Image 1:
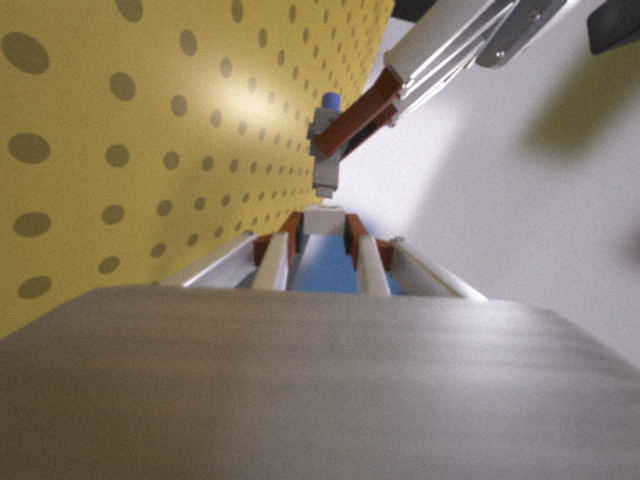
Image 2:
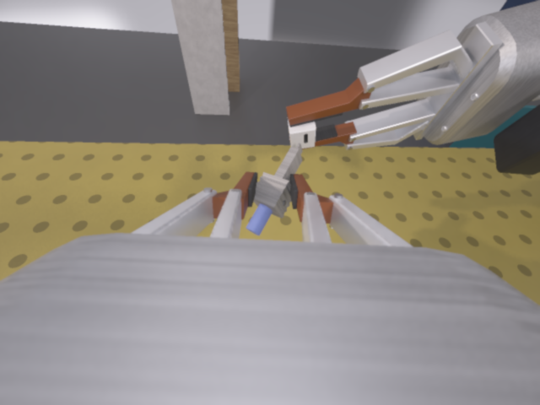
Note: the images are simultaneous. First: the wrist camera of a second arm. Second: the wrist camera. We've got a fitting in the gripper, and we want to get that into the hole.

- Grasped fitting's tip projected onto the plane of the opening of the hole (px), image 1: [323, 205]
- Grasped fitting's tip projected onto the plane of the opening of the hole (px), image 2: [299, 141]
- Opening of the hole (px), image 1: [328, 207]
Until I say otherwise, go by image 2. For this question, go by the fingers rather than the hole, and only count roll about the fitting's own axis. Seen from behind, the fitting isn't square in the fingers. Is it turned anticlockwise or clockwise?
anticlockwise
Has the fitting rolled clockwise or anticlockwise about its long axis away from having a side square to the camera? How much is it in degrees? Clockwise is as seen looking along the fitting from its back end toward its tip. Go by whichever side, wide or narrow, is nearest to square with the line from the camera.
Can't tell exactly from this view: somewhere between 14° anticlockwise and 44° anticlockwise. I'd look again from closer, or from another side.
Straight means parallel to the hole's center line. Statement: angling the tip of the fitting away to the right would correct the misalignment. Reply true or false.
false
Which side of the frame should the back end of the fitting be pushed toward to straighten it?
Right
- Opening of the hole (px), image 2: [305, 138]
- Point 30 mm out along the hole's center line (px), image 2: [311, 170]
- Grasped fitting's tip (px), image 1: [324, 197]
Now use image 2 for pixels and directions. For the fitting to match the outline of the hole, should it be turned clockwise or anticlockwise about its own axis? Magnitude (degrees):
9° clockwise
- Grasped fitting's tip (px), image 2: [300, 147]
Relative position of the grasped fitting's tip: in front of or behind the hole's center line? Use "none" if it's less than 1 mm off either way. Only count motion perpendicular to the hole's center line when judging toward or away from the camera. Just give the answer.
Behind
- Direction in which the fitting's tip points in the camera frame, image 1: [-0.07, 0.95, -0.30]
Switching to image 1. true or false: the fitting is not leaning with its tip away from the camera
true
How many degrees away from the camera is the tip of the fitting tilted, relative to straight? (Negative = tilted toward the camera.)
-33°
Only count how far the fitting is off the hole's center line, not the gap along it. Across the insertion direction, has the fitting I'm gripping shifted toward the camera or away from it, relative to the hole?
It has shifted away from the camera.
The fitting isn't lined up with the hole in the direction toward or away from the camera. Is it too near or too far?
Too far
